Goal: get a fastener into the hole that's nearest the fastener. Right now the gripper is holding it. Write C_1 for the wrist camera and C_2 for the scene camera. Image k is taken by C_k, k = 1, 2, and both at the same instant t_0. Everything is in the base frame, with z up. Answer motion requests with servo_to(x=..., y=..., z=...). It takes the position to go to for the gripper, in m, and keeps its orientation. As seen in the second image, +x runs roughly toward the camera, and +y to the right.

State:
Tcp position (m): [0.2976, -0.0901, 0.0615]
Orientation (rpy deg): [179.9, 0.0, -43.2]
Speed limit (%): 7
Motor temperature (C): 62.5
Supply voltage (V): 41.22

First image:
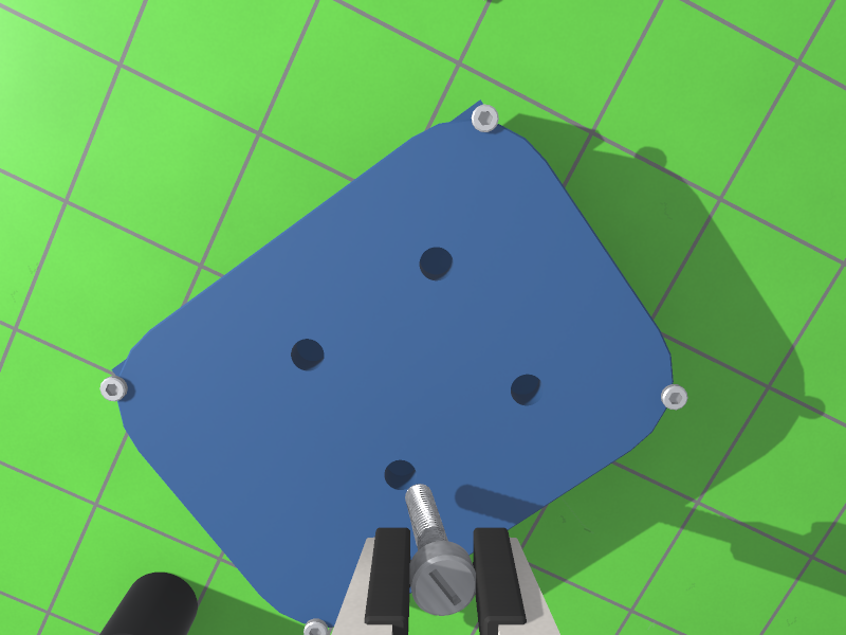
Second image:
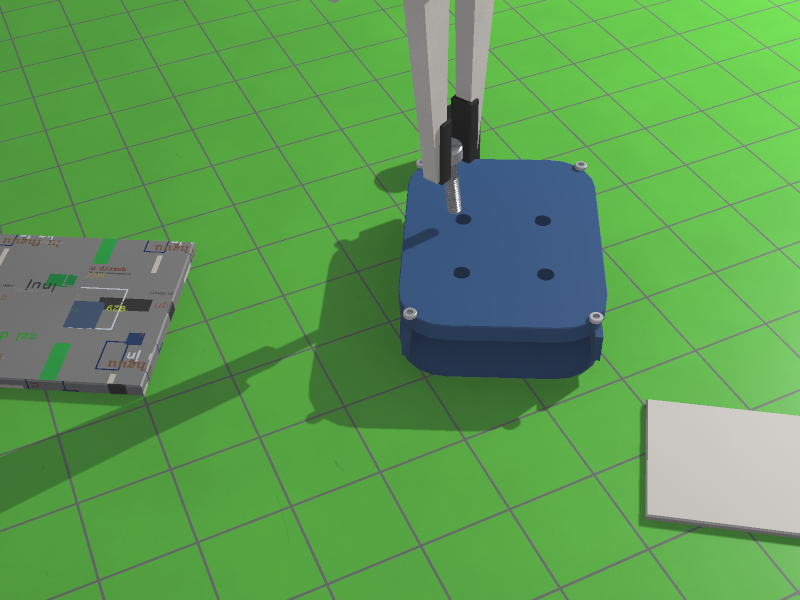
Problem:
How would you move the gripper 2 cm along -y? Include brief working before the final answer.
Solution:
Now at [0.2976, -0.0901, 0.0615]
Move by [0.0000, -0.0200, 0.0000]
x: 0.2976 + 0.0000 = 0.2976
y: -0.0901 - 0.0200 = -0.1101
z: 0.0615 + 0.0000 = 0.0615
Answer: servo_to(x=0.2976, y=-0.1101, z=0.0615)
